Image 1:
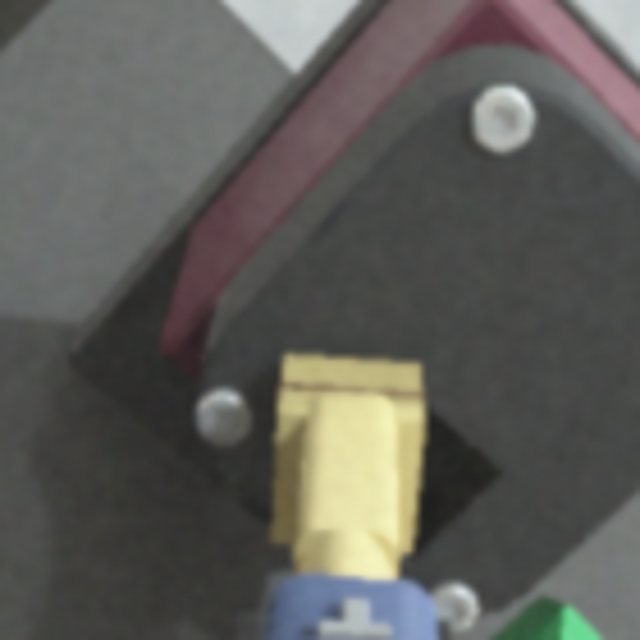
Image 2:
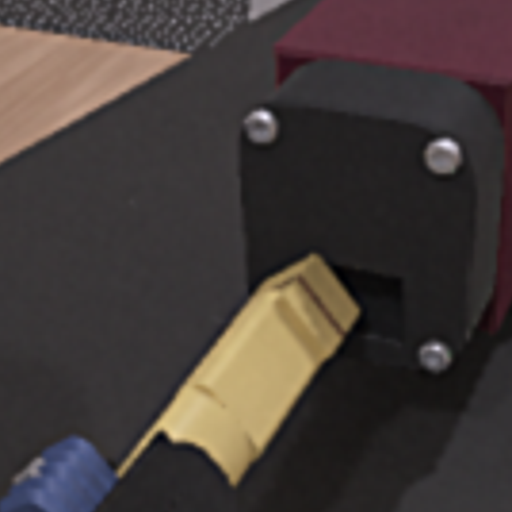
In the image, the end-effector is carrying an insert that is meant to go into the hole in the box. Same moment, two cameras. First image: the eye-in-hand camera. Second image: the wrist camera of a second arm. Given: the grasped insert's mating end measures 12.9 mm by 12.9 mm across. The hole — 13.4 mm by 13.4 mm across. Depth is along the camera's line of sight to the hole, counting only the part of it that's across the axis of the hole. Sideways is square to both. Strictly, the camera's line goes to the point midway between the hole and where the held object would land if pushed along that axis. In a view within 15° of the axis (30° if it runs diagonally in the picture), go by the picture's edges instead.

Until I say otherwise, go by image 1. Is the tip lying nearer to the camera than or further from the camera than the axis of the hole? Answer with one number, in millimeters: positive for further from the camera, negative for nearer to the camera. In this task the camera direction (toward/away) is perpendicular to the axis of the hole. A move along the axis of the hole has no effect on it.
-7.0

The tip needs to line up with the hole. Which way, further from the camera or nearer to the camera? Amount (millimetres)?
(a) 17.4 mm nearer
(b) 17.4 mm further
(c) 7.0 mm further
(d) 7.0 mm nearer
c
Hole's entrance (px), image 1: (407, 477)
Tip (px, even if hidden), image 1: (348, 420)
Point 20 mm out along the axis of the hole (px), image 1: (411, 571)
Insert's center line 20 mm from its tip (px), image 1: (345, 511)
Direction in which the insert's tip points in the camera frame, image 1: [0.01, -0.53, 0.85]
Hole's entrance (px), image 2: (365, 304)
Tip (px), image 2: (313, 294)
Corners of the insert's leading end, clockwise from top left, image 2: (268, 280), (317, 254), (358, 309), (309, 333)
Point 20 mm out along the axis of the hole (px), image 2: (322, 368)
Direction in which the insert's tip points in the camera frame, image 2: [0.39, -0.55, 0.74]
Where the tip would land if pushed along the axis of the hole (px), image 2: (317, 289)
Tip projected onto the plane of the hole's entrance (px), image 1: (348, 412)
